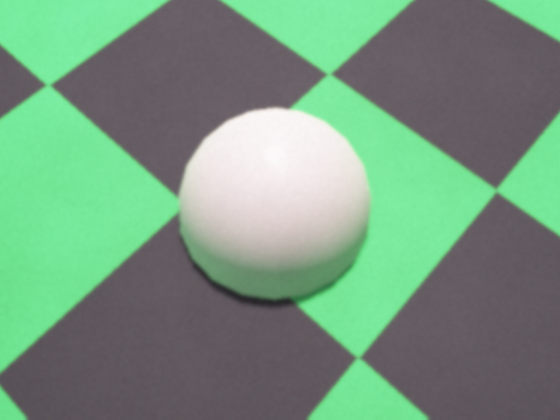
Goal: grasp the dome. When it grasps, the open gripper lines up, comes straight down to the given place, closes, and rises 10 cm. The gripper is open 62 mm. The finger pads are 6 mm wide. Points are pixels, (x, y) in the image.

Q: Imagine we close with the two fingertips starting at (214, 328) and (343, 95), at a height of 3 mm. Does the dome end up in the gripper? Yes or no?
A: Yes
